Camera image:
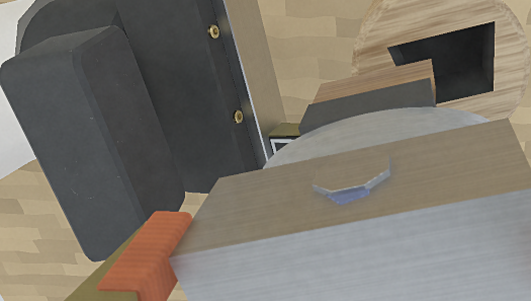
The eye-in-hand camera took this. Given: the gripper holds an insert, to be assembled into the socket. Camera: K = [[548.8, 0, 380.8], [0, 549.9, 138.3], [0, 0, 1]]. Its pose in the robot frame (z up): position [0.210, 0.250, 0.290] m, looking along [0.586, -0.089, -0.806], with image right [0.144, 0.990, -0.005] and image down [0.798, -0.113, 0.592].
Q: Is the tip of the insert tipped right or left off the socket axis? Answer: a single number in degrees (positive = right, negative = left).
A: 0
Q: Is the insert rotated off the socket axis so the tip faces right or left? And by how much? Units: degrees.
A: 0°
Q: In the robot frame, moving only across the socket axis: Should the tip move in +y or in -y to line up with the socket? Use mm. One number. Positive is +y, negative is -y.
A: 20
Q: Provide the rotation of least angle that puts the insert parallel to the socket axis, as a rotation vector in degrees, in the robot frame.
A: [0, 0, 0]
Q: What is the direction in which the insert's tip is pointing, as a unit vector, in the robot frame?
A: [0.21, 0.01, -0.98]
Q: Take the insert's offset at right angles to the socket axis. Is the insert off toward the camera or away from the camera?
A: away from the camera
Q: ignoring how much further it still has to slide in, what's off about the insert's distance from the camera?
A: it's too far
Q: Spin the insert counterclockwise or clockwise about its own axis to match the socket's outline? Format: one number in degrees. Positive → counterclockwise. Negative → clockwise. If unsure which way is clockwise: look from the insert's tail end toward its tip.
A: 1
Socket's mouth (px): (447, 68)
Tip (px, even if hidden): (384, 98)
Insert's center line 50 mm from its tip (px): (376, 177)
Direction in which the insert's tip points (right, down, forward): [0.04, -0.41, 0.91]
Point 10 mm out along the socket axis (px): (450, 77)
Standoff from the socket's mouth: 9 mm
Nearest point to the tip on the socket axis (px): (449, 77)
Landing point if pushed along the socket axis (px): (385, 89)
